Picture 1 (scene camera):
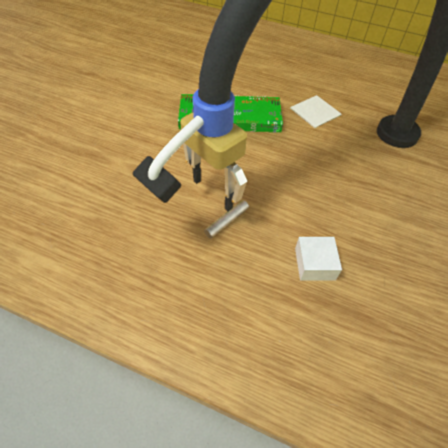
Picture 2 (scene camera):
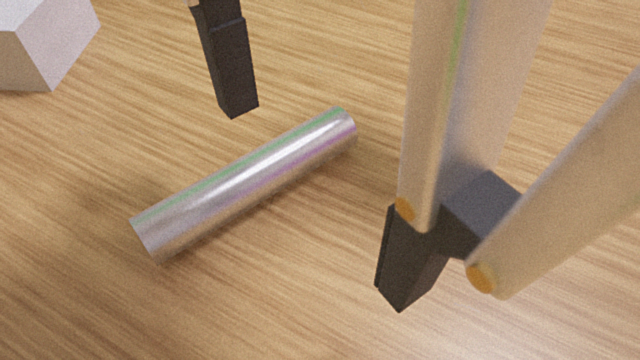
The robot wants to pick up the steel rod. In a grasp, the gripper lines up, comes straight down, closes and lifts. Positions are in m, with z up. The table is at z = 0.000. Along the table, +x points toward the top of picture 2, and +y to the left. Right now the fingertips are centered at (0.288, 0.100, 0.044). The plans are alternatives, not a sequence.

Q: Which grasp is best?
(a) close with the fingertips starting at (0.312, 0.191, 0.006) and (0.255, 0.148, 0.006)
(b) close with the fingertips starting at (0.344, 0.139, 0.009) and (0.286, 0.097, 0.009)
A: (b)

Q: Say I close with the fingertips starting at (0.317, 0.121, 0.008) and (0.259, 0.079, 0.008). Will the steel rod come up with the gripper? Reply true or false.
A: false

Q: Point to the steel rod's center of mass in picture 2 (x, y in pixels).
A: (253, 178)

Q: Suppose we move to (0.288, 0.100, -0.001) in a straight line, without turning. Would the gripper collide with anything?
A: Yes.

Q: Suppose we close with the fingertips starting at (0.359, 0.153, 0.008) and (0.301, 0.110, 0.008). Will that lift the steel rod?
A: Yes

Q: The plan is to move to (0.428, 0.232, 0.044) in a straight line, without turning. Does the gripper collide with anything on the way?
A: No
